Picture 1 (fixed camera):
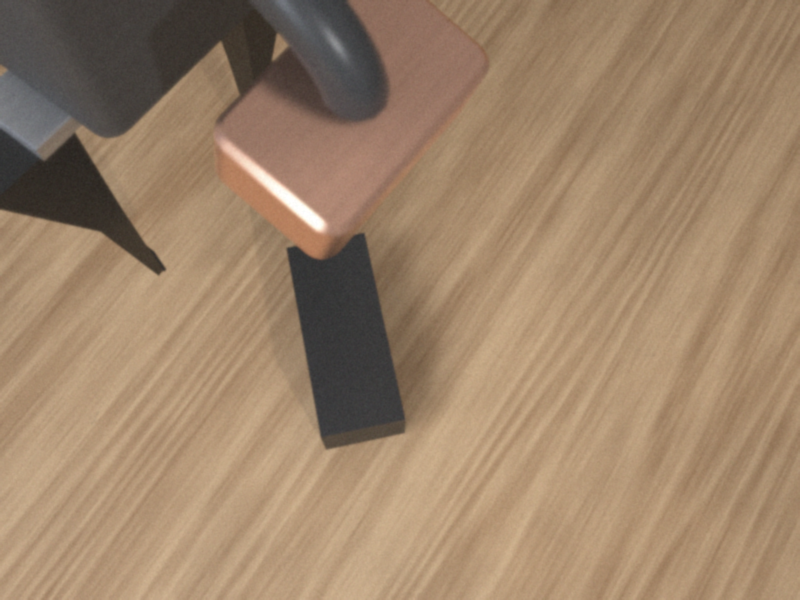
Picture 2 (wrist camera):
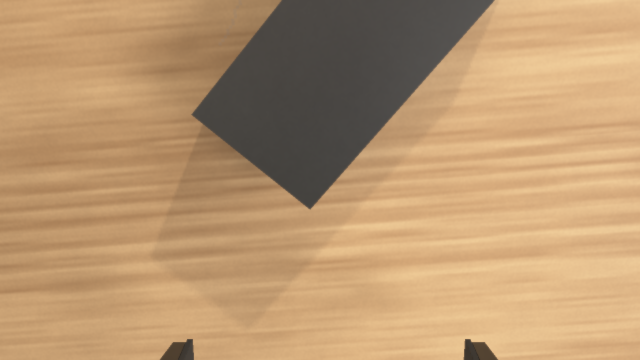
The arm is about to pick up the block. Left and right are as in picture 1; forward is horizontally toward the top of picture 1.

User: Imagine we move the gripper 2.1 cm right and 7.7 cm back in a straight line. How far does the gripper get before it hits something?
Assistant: About 4.1 cm
